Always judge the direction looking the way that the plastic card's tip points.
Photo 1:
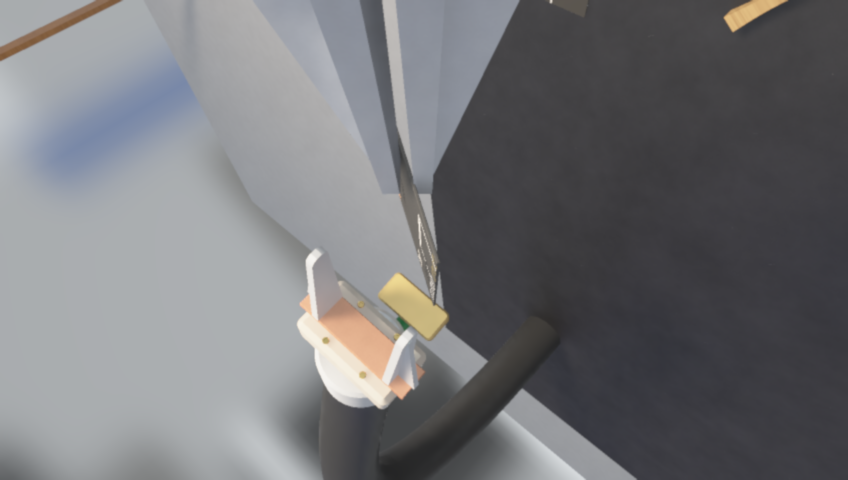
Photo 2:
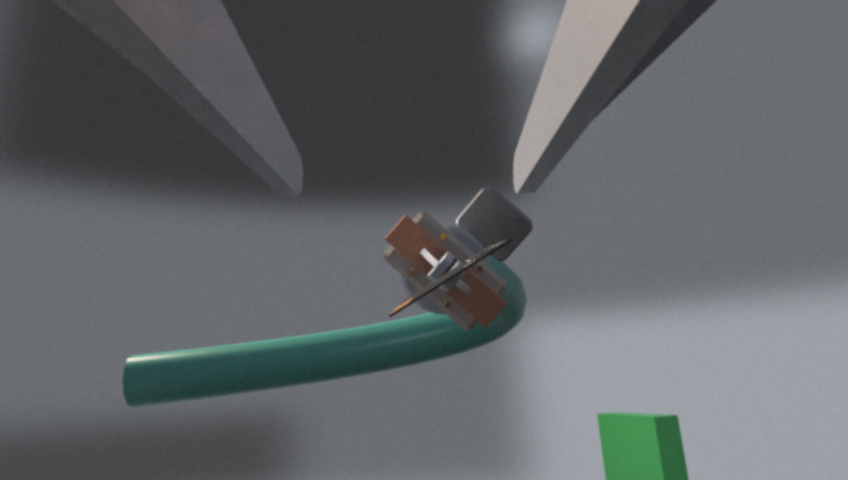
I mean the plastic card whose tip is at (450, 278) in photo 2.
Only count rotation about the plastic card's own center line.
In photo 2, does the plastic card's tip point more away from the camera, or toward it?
toward
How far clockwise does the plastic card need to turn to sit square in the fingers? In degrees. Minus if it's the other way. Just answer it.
17
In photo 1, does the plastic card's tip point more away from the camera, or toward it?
away
